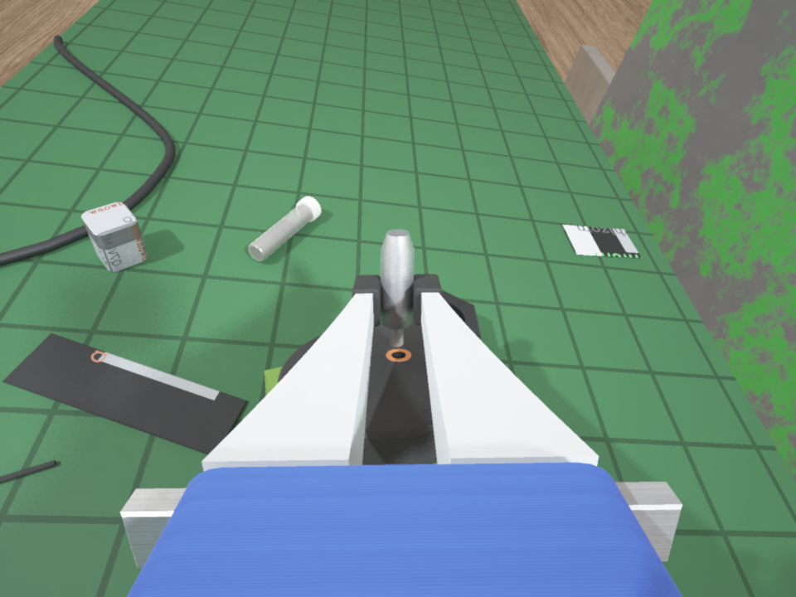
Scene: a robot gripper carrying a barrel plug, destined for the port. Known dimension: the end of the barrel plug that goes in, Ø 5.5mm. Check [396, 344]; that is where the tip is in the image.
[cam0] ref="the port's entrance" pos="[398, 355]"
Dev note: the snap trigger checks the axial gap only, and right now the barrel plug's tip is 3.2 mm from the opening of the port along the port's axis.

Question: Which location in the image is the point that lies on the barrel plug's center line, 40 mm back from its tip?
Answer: [397, 252]

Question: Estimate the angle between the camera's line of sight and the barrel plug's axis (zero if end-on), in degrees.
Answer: 56.5°

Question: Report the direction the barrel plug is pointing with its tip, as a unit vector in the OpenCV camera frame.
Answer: [-0.01, 0.89, 0.46]

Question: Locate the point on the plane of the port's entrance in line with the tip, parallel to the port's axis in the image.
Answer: [396, 351]

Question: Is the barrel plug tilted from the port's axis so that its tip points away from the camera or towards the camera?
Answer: away

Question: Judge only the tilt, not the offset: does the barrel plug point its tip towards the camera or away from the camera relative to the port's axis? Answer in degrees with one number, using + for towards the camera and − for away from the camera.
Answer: -4.5

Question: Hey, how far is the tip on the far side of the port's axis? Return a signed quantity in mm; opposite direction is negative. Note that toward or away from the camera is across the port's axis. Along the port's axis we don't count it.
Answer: +2.8
